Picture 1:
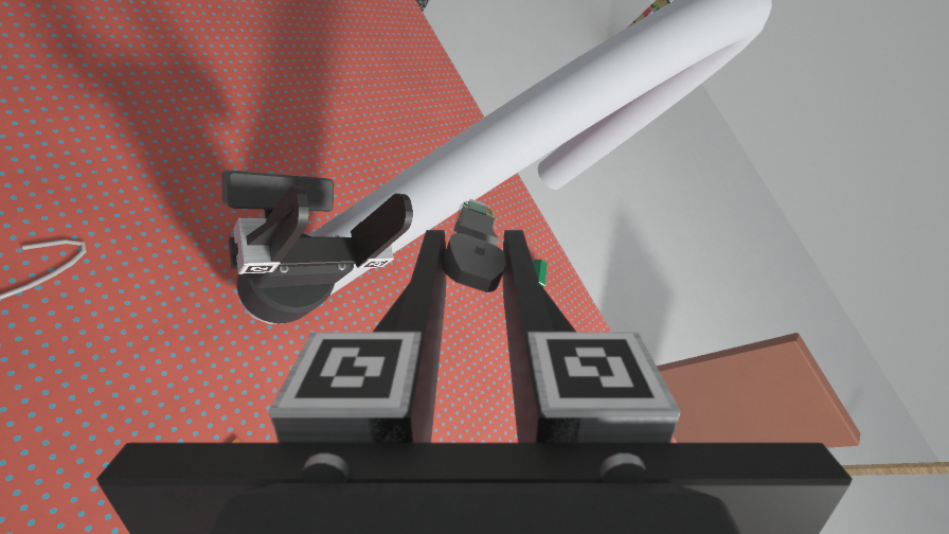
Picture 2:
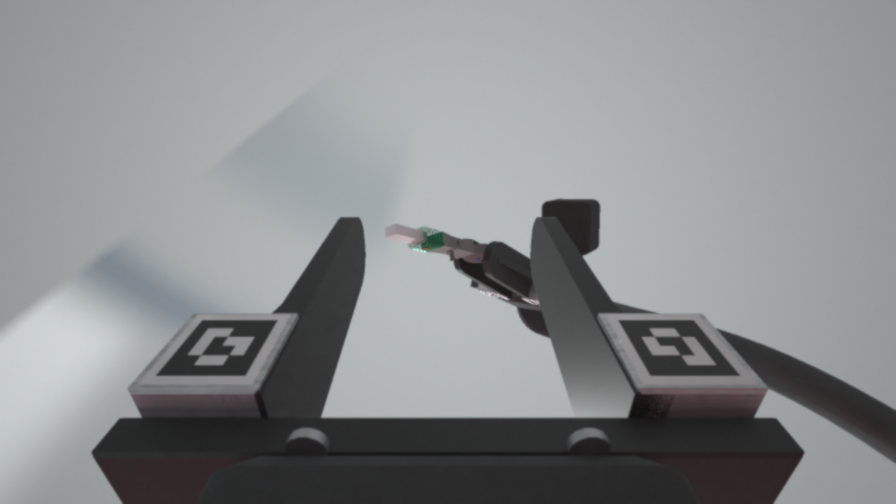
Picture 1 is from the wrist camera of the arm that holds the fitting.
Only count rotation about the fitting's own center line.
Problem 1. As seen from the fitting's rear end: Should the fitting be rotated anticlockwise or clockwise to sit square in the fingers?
Anticlockwise
